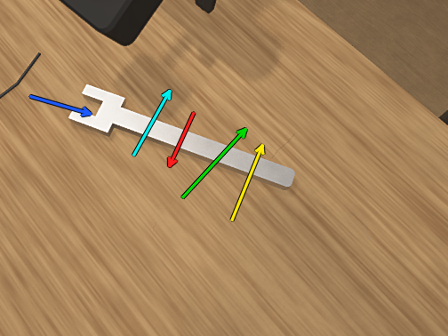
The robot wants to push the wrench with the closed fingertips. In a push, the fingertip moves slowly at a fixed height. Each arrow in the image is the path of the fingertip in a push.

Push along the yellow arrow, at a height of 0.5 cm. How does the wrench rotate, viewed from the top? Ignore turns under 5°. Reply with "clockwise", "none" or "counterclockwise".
counterclockwise

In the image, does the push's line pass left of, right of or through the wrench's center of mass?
Right of it

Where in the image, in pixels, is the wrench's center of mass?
(171, 137)

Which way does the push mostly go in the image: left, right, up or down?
up
